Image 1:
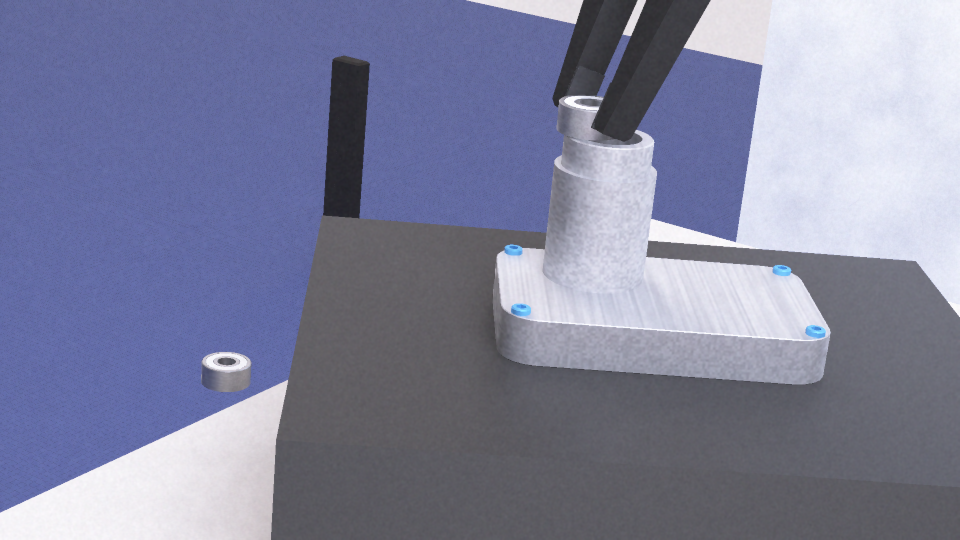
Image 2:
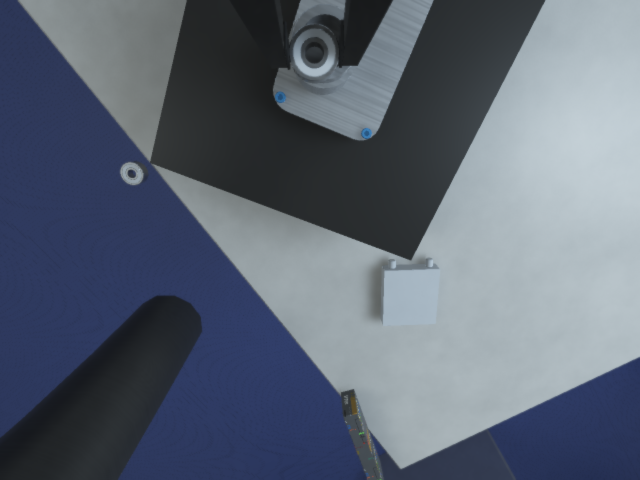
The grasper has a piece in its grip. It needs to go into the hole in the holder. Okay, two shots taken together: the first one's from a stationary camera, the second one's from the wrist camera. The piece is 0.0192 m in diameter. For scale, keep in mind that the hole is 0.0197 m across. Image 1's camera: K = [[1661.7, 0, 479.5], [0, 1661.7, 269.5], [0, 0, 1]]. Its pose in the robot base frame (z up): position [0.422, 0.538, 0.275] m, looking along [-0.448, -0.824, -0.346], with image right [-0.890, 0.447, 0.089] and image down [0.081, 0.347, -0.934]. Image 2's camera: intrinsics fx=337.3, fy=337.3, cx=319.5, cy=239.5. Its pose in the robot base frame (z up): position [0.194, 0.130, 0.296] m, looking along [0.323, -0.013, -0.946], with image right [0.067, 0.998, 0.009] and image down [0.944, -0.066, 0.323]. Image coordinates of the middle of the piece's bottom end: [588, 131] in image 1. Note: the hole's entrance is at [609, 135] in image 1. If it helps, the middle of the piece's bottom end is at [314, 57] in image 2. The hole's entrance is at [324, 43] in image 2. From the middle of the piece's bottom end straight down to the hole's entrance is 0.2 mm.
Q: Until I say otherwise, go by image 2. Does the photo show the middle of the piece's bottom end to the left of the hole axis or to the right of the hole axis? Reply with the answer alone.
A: Left
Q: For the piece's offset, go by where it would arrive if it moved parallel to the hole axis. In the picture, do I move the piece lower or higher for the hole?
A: Move it higher in the picture.
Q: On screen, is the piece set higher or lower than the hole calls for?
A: lower
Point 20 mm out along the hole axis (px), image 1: [617, 69]
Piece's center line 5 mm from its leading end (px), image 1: [590, 115]
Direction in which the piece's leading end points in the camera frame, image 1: [-0.08, 0.93, 0.35]
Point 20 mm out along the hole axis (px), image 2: [326, 29]
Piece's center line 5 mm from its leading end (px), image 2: [314, 54]
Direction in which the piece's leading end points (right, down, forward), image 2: [-0.01, -0.33, 0.94]
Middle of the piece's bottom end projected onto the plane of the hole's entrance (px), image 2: [314, 57]
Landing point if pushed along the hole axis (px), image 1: [588, 132]
